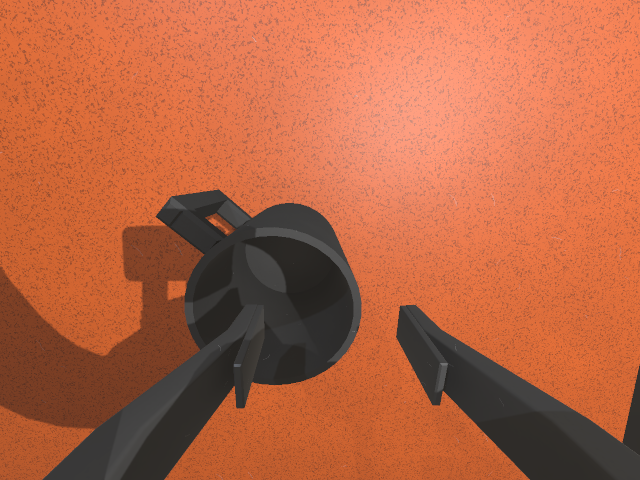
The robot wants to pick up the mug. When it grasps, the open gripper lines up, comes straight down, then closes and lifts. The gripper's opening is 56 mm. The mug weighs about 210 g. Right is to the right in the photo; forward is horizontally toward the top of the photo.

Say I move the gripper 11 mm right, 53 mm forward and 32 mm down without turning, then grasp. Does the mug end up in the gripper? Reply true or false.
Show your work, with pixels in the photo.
Open fingertips: (292, 186) and (405, 189)
Their height above the table: 64 mm
Way in: clear.
Between the pads: nothing. They close 8 mm to the side of it.
Answer: false

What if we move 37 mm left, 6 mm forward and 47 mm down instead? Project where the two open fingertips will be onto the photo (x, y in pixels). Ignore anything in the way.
(215, 268) and (310, 269)

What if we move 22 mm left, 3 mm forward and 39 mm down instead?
(237, 277) and (337, 278)

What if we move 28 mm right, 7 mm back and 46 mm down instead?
(325, 286) and (415, 286)

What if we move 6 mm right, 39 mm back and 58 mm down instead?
(292, 322) and (372, 322)

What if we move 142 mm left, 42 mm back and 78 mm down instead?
(94, 315) and (171, 315)

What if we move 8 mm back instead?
(265, 338) and (395, 338)
